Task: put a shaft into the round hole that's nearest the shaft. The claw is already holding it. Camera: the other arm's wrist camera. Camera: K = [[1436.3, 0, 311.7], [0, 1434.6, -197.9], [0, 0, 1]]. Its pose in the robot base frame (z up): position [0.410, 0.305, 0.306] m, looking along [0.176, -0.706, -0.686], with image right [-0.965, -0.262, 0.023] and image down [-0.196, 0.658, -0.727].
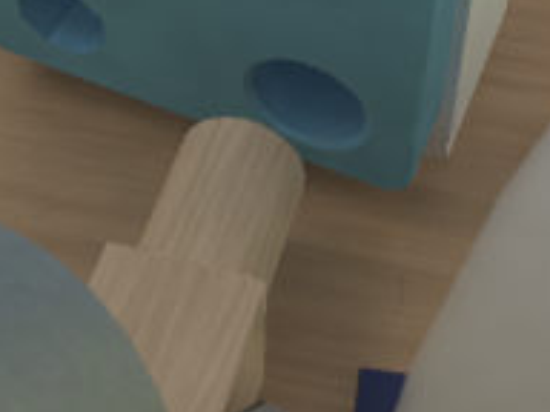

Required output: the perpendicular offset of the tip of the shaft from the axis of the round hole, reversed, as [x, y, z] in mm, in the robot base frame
[-6.7, 0.8, 0.6]

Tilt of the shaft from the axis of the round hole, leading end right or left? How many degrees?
Left, 5 degrees

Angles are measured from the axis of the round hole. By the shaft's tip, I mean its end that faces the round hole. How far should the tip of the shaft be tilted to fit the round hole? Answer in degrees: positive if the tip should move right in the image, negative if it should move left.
+5°

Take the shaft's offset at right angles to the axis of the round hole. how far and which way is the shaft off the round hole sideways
6 mm left

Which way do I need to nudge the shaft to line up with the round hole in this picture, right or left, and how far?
Right, 6 mm

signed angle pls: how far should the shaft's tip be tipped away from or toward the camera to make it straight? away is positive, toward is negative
-8°

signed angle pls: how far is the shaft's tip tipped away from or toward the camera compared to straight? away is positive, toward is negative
+8°

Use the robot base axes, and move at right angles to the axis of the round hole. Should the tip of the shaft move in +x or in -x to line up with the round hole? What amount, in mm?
-x, 7 mm

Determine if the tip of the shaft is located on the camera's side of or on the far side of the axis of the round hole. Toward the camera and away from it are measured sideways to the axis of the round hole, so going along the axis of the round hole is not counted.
Far side
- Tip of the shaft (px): (246, 154)
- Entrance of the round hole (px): (305, 105)
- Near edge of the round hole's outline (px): (321, 74)
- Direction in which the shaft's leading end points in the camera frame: [0.25, -0.57, 0.78]
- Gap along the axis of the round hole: 16 mm
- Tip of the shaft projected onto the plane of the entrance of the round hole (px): (276, 96)
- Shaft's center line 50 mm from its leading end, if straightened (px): (132, 374)
